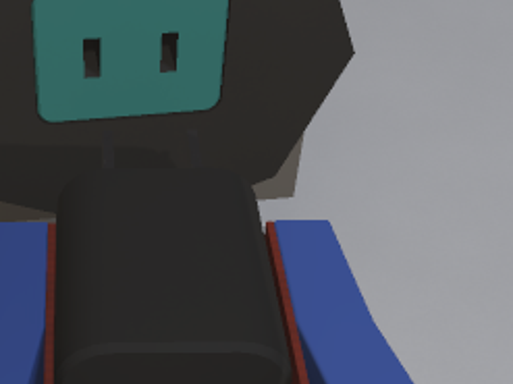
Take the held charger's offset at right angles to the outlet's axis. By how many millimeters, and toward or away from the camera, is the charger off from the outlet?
3.4 mm away from the camera.
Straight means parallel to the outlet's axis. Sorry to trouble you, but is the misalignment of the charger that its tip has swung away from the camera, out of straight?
Yes
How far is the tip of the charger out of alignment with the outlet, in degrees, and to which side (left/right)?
5 degrees, right
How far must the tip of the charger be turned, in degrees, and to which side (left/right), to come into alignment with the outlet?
5 degrees, left
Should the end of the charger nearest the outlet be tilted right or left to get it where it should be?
left
